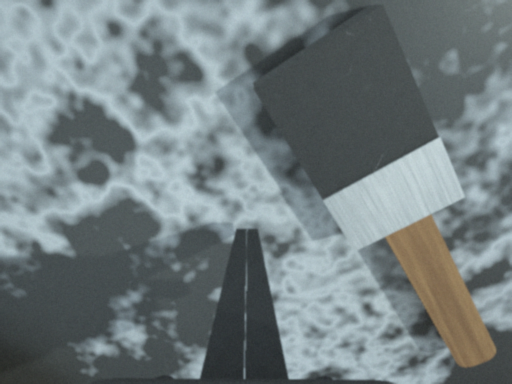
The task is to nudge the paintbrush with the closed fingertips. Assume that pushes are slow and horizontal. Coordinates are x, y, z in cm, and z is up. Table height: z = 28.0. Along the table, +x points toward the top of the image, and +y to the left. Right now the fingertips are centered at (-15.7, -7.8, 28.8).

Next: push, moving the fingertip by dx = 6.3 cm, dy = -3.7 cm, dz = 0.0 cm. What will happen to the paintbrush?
It slides, and turns clockwise by about 25° (seen from above).

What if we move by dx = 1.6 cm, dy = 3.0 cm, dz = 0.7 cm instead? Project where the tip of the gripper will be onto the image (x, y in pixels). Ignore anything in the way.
(158, 206)

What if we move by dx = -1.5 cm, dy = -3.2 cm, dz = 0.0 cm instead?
(327, 263)
